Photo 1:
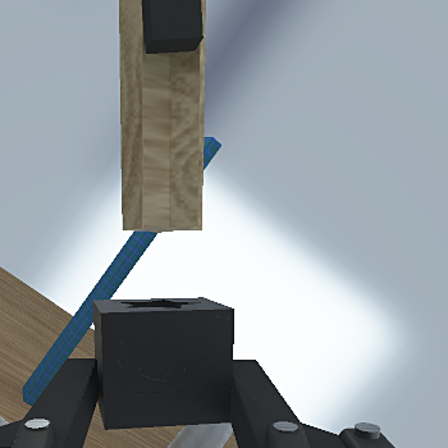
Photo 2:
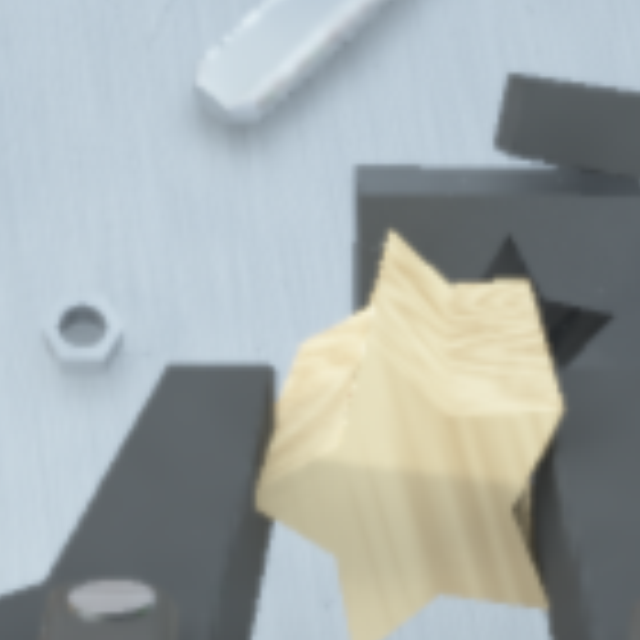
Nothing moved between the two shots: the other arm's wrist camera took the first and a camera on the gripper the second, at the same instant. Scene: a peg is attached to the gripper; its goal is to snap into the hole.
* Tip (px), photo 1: x=164, y=229
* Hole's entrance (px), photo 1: x=157, y=304
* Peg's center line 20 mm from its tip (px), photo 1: x=164, y=152
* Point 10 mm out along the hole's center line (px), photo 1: x=157, y=266
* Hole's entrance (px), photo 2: x=504, y=349
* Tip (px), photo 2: x=424, y=348
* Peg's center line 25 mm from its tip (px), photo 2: x=421, y=397
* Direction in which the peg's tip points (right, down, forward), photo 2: [0.06, -0.29, 0.96]
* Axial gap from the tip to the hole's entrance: 19.6 mm
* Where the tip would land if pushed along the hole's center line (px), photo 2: x=414, y=314
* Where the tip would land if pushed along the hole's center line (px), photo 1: x=164, y=300
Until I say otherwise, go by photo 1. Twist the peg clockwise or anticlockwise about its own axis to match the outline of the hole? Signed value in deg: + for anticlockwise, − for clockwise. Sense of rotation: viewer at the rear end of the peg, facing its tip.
-17
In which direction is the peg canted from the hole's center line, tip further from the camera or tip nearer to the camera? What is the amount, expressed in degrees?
4° nearer
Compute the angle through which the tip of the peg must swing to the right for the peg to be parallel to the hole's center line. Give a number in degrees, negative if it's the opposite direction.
0
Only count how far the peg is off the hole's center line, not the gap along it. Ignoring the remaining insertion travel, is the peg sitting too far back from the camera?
Yes.
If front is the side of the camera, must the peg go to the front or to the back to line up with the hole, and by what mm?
To the front, 10.5 mm.
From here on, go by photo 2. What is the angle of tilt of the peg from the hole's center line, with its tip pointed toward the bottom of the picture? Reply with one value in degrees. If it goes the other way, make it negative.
1
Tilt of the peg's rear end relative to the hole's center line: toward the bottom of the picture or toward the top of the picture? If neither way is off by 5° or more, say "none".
none
